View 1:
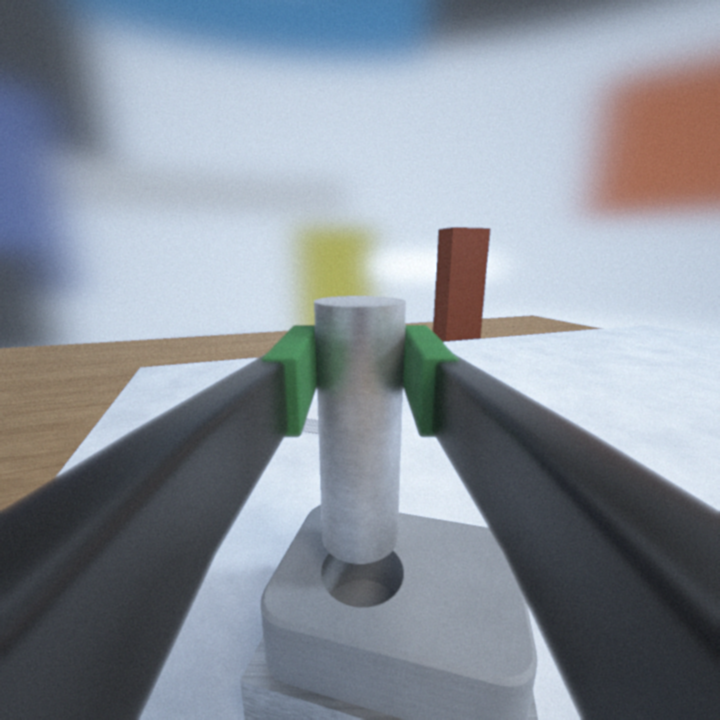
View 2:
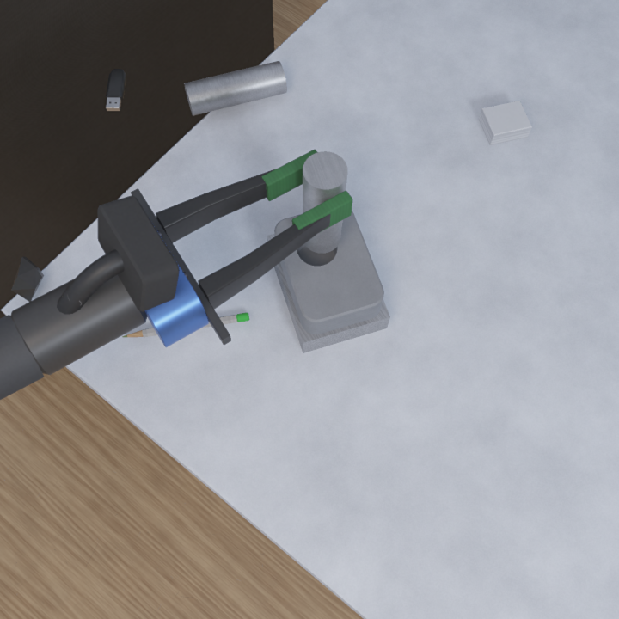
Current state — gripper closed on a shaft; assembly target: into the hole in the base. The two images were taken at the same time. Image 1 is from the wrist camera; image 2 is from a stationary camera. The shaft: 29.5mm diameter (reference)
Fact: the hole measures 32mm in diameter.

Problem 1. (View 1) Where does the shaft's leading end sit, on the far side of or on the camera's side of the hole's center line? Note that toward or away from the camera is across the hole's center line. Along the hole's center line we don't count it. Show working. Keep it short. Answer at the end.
View 1: tip at (360, 533), hole at (362, 569)
View 2: tip at (321, 236), hole at (317, 247)
Let g be the gap along the axis, d the offset away from view 1's camera, and s the offset to the right in view 1
s ≈ -1.0 mm
In view 1 it looks 12.3 mm out along the axis: 0.7 g + 0.71 d = 12.3
In view 2 it looks 3.0 mm across the axis (right is positive): 0.82 d + 0.57 s = 3.0
Solving: g = 13.2 mm, d = 4.4 mm
So: far side

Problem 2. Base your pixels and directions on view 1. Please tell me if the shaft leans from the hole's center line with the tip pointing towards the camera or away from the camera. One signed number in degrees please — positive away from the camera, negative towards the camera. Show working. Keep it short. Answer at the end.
If it were straight, the shaft would be seen about 49° from end-on
It's seen about 49° from end-on
Its back end leans 49 - 49 = 0°
So: 0

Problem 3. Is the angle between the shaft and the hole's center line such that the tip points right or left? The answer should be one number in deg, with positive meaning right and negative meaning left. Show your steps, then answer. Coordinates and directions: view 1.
Tip at (360, 533)
50 mm back along its center line: (360, 414)
If it were straight, that would be at (360, 414)
The difference has a component of 0.1 px left
At about 2.85 px/mm, that's 0.1 / 2.85 = 0.0 mm
Its back end leans asin(0.0 / 50) = 0° that way
So: 0

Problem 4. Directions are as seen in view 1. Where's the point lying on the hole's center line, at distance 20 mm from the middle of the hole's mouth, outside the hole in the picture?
(362, 526)

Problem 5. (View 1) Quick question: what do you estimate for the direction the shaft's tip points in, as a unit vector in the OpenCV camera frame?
[0.00, 0.96, 0.27]

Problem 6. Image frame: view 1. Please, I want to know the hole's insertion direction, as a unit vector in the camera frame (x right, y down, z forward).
[0.00, 0.96, 0.27]

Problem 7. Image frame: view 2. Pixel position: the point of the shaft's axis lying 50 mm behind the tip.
(323, 202)

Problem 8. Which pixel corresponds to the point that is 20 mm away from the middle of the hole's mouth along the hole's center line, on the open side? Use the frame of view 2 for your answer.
(317, 235)

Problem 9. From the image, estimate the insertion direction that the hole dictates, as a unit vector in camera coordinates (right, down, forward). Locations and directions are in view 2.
[-0.02, 0.40, 0.92]

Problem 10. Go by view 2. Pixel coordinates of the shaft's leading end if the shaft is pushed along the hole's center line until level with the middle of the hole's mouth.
(321, 244)

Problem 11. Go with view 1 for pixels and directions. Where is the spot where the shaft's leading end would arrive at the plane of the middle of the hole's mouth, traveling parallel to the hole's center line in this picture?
(360, 560)
